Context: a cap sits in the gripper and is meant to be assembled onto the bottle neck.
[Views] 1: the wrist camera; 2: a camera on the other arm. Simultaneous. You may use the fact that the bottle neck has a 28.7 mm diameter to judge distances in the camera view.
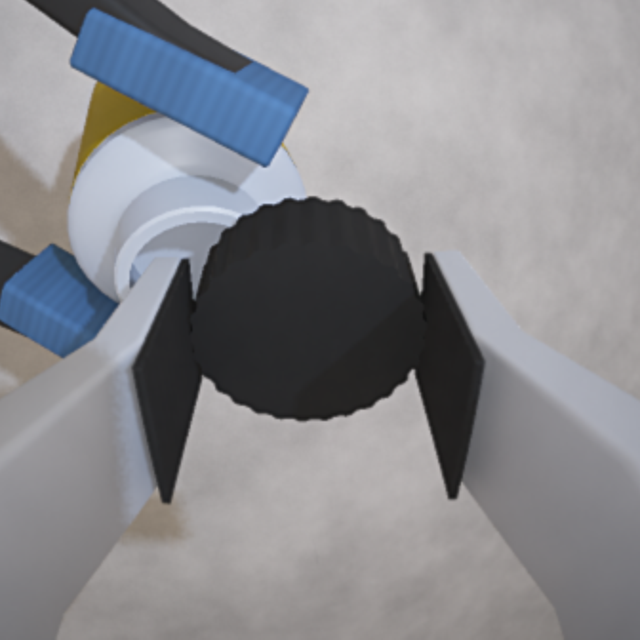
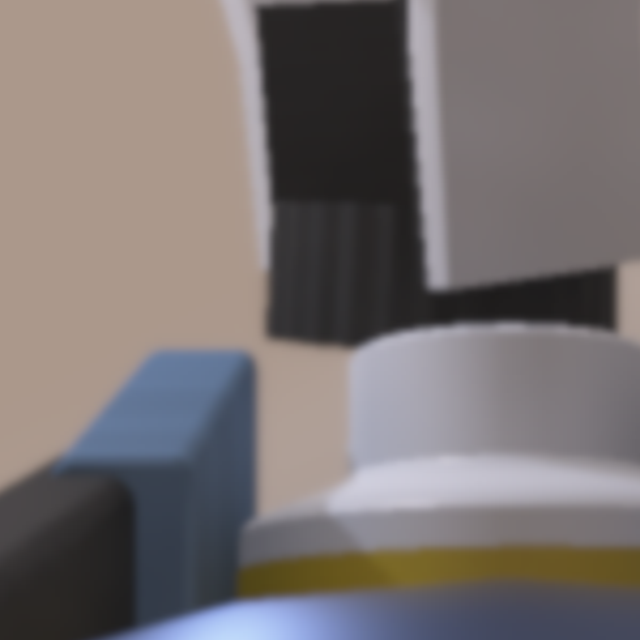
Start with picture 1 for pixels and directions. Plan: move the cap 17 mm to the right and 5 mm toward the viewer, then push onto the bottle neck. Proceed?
No. That move goes the wrong way. Tilt the cap's rear end 13 deg to the right and 7 deg away from the viewer, pivoting on its leading end. Shift the cap 17 mm to the left and 5 mm toward the viewer. Then push it straight on.
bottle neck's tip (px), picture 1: [197, 279]
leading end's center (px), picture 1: [307, 291]
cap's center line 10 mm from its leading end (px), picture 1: [308, 328]
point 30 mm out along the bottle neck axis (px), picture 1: [223, 419]
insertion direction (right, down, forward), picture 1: [-0.21, -0.48, 0.85]
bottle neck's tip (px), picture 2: [504, 356]
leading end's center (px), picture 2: [441, 341]
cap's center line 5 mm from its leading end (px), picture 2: [443, 292]
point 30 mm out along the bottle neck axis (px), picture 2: [502, 55]
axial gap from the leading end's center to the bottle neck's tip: 5 mm
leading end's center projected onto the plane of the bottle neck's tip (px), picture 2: [440, 389]
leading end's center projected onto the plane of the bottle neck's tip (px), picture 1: [300, 273]
